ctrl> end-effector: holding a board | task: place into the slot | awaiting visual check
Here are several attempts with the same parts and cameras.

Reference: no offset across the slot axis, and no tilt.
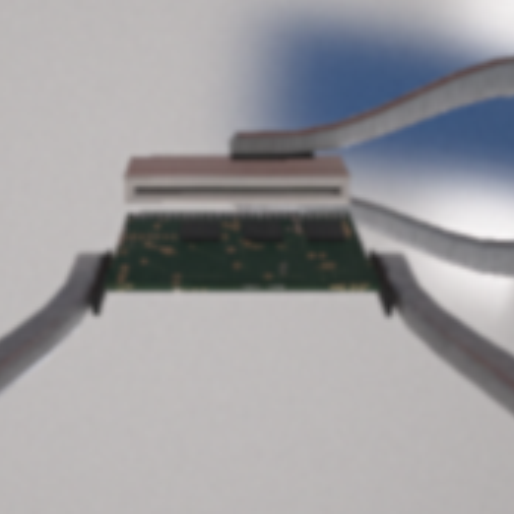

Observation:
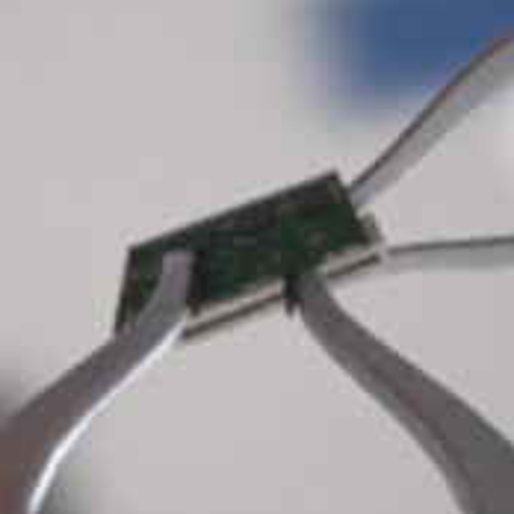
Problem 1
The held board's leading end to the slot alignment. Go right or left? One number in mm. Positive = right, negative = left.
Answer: 9.5
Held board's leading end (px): (232, 210)
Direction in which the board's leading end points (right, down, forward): [0.06, -0.37, 0.93]
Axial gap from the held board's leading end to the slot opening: 0.5 mm

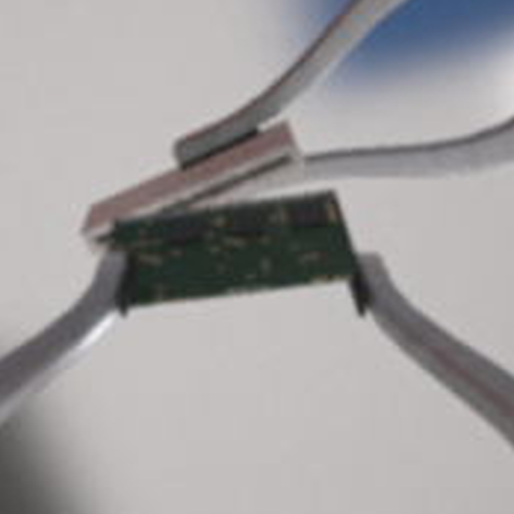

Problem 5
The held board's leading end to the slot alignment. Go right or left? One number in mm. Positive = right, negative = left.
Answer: -8.1
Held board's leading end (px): (223, 206)
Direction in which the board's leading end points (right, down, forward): [0.08, -0.41, 0.91]
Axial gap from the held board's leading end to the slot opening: 12.0 mm

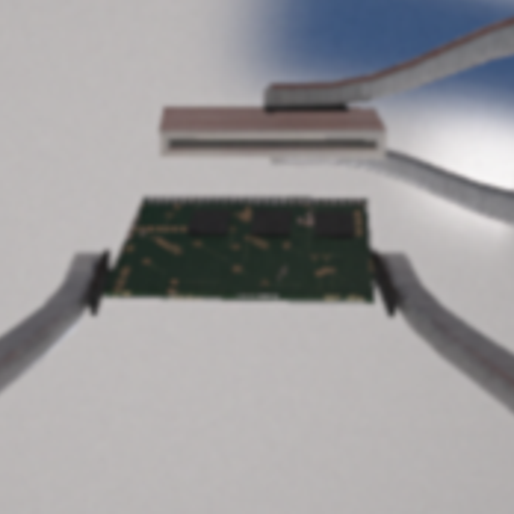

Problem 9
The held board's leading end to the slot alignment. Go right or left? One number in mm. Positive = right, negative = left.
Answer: 6.5
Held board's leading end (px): (254, 199)
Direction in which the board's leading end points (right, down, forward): [0.19, -0.46, 0.87]
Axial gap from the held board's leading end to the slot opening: 23.9 mm

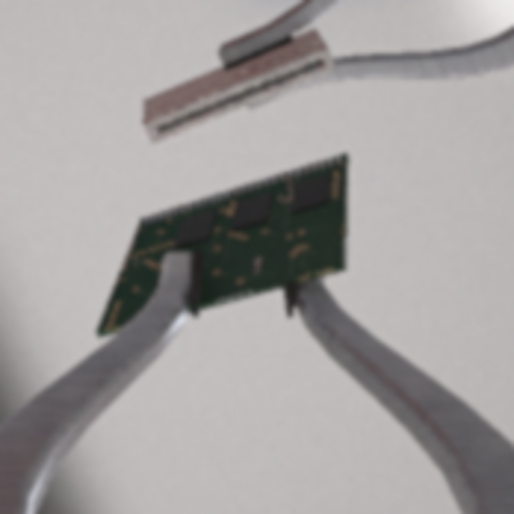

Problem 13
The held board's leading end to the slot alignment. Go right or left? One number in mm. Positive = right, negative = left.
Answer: 4.8
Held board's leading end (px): (241, 188)
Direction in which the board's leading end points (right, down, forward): [0.20, -0.54, 0.82]

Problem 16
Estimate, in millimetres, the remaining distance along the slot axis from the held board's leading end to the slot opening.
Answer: Hard to tell at this size: roughly 46 to 75 mm. A closer look would settle it.
